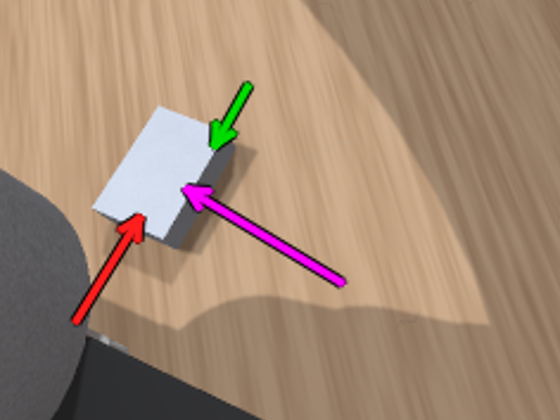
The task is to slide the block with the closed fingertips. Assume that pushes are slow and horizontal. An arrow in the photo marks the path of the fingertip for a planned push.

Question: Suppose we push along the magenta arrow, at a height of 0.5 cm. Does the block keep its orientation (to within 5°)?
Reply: Yes
